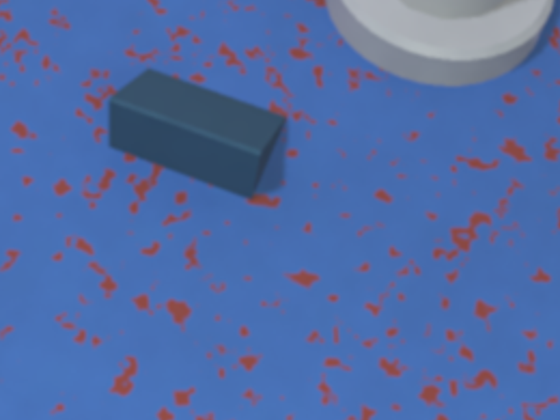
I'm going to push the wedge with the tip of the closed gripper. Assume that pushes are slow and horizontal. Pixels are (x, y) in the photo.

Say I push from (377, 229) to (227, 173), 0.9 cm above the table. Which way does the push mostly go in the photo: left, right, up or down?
left

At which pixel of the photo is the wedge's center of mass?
(194, 128)

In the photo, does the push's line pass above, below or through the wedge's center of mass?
Below it

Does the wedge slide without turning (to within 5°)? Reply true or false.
false
